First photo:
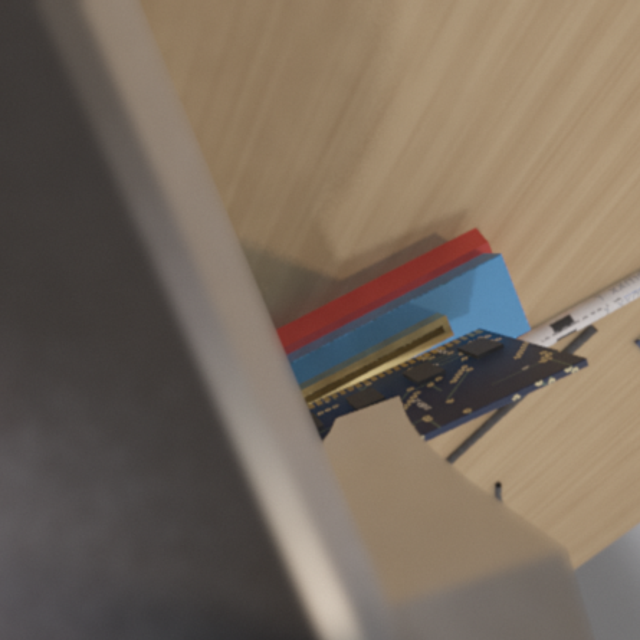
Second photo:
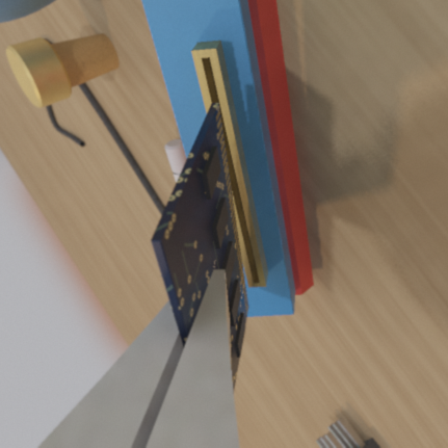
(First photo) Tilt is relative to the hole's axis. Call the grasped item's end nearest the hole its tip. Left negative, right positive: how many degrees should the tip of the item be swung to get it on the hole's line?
4°
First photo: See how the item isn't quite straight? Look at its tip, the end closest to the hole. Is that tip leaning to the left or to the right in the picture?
Left
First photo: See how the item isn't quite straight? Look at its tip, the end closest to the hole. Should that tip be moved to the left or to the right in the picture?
Right
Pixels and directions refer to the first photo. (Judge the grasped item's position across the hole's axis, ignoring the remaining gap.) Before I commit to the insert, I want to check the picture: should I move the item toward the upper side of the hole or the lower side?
Move it toward the lower side in the picture.
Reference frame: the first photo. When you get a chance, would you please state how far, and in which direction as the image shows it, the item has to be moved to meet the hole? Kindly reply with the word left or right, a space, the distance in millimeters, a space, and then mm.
left 7.4 mm
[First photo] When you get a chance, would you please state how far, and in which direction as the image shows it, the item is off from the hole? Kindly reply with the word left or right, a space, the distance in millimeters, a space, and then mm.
right 7.4 mm
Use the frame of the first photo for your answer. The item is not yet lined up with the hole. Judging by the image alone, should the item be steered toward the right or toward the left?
Toward the left
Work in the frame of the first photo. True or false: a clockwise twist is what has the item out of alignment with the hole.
True
